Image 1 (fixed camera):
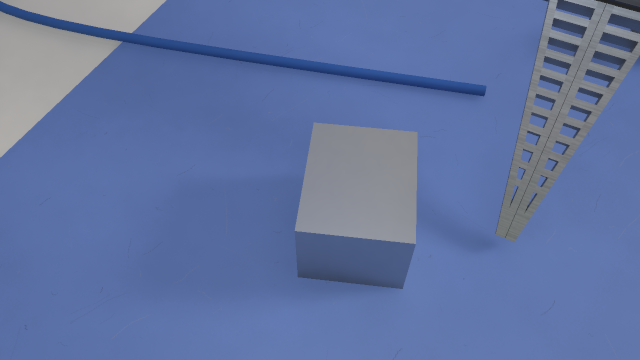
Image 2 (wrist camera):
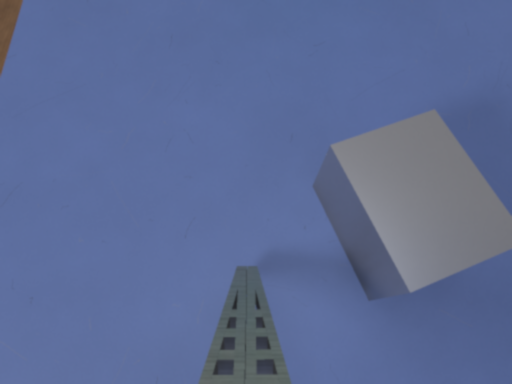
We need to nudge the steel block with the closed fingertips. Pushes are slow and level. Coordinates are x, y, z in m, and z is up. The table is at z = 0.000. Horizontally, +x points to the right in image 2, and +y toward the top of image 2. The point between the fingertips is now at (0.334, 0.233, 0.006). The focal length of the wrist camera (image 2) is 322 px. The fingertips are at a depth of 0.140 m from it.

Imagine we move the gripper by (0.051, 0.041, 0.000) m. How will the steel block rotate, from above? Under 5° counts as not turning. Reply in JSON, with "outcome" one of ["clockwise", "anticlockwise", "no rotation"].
{"outcome": "clockwise"}

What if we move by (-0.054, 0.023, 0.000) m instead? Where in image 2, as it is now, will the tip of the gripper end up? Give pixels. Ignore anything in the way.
(131, 221)

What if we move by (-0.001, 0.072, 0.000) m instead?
(245, 131)

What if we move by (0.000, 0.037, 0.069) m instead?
(244, 103)
